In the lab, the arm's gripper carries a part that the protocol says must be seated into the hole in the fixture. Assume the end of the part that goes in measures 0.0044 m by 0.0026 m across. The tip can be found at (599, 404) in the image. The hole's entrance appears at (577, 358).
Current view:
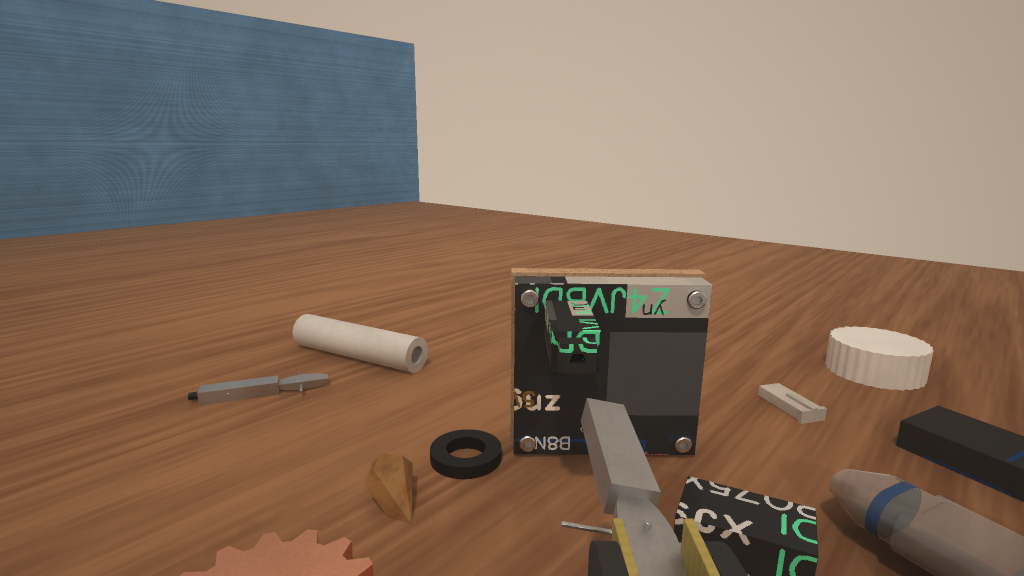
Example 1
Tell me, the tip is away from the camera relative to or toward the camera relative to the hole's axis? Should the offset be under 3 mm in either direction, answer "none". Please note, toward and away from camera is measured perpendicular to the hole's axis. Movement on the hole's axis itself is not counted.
none

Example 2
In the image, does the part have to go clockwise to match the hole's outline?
No.

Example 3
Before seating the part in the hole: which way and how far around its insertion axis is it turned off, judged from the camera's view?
clockwise 11°

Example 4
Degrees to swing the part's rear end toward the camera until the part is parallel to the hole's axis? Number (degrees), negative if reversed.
0
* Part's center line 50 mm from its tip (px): (644, 539)
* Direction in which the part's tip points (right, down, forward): [0.00, -0.25, 0.97]
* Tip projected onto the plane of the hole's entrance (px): (584, 360)
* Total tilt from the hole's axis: 0 degrees
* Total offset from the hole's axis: 2.3 mm
